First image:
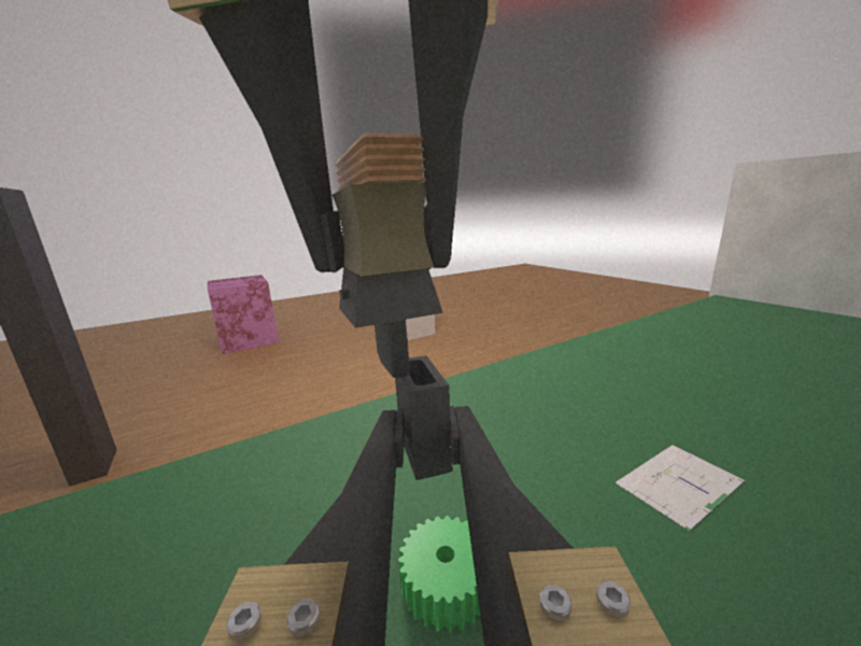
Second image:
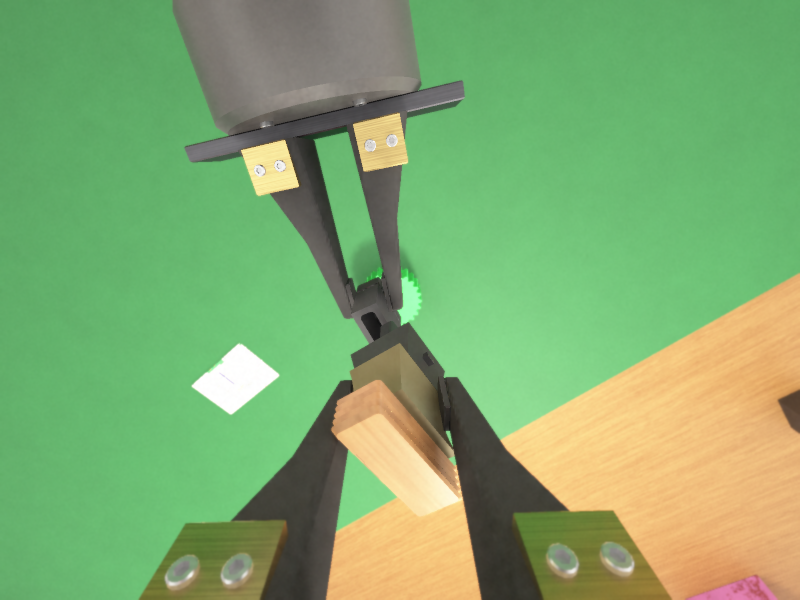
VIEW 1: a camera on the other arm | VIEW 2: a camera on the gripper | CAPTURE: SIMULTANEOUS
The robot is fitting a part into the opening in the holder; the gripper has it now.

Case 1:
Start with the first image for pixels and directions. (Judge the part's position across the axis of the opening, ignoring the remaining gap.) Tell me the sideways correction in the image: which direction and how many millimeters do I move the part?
Right, 9 mm
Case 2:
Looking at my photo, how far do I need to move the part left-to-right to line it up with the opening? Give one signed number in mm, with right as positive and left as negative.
+9 mm
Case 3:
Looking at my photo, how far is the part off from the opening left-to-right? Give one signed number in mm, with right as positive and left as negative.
-9 mm
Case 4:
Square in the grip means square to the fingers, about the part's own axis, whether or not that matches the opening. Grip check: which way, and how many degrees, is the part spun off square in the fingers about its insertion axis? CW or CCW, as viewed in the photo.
CCW 31°
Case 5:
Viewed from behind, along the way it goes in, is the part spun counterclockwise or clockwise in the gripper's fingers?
counterclockwise
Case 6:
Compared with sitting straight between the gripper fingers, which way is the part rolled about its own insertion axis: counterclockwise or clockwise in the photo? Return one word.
counterclockwise
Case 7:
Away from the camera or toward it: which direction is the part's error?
Away from the camera.
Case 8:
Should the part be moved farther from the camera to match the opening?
No
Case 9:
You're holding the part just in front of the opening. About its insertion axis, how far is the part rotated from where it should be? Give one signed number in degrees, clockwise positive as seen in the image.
-7°
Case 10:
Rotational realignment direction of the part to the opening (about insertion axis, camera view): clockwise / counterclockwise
clockwise
